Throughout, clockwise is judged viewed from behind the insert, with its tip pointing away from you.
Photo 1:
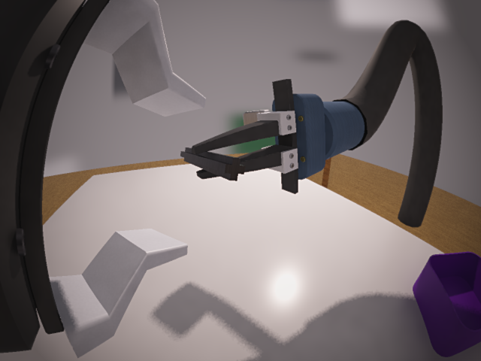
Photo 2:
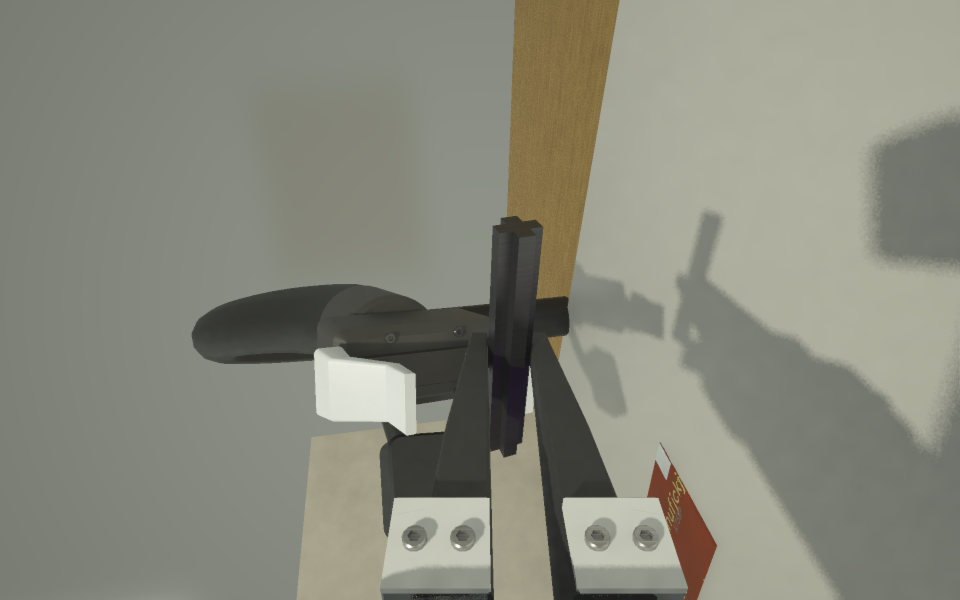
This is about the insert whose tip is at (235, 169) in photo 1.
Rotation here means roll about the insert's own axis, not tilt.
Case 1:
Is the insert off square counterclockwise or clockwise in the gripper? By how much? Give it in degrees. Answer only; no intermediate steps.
20 degrees counterclockwise
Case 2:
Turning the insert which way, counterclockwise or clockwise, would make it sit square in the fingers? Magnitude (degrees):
20 degrees clockwise
